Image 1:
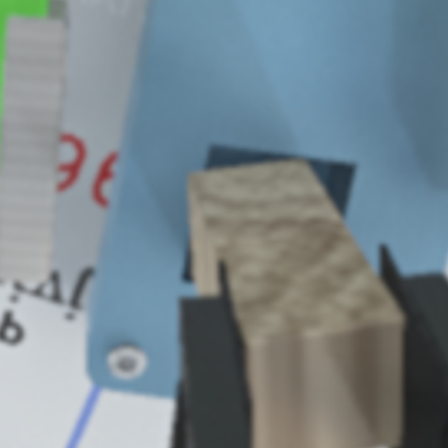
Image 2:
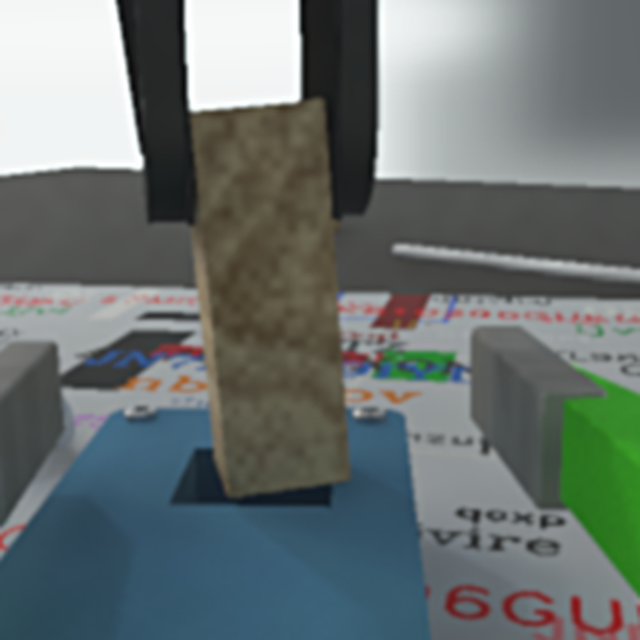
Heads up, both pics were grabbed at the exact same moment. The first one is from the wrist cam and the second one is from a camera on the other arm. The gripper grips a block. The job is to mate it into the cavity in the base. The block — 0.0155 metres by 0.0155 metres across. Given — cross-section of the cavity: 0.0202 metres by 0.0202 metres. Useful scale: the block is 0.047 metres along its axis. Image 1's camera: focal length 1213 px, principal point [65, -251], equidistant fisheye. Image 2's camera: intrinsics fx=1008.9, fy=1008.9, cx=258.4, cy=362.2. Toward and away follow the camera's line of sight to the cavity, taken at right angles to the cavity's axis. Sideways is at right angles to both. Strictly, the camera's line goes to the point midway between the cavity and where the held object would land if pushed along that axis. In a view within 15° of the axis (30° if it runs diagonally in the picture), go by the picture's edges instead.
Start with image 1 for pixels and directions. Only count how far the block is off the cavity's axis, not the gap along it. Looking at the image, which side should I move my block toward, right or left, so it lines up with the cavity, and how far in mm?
Right, 2.3 mm
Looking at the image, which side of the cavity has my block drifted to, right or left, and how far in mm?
Left, 2.3 mm
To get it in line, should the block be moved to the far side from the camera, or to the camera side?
To the far side from the camera, 2.1 mm.
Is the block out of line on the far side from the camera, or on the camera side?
On the camera side, 2.1 mm.
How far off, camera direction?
2.1 mm too close to the camera.
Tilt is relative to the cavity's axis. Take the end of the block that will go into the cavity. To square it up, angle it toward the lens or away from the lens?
Away from the lens
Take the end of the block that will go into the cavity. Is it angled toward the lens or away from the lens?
Toward the lens
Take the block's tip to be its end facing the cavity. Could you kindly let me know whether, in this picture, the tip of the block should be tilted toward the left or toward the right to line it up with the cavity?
The tip should be tilted toward the right.
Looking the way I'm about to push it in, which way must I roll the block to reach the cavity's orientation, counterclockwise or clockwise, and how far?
Clockwise, 14.9°.
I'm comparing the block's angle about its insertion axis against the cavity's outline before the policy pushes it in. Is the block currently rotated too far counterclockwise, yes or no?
Yes.
